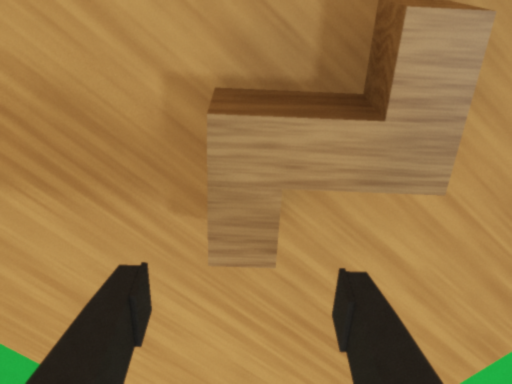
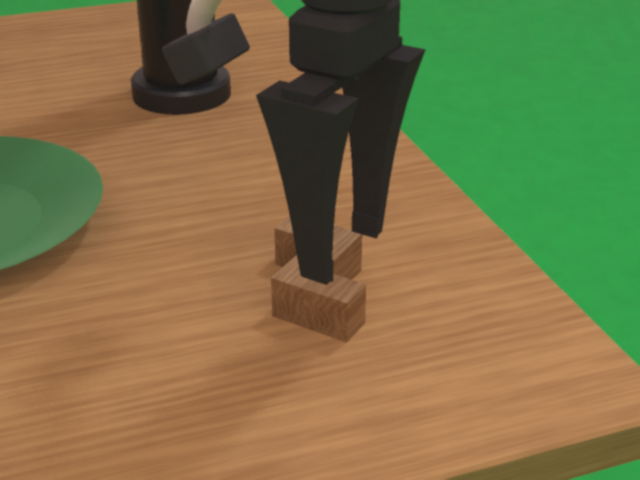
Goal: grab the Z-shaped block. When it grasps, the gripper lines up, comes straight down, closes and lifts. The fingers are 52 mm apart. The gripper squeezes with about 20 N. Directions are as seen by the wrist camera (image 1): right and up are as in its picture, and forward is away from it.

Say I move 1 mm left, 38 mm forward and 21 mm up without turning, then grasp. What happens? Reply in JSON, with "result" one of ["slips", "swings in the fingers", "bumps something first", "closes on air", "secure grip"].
{"result": "secure grip"}

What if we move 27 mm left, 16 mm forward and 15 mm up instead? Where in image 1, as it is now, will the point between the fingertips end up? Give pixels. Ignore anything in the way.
(159, 229)

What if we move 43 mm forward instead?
(246, 264)
